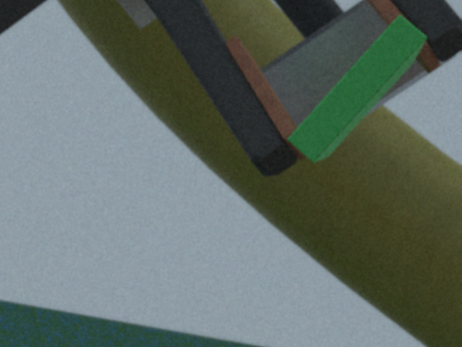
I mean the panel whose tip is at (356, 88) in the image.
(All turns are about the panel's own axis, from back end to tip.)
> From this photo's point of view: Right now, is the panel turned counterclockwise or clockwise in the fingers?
Counterclockwise
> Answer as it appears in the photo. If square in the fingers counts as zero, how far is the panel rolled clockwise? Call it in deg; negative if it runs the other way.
-13.6
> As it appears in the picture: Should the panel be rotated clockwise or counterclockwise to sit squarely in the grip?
Clockwise
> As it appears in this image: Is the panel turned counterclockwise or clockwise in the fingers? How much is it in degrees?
Counterclockwise, 13.6°
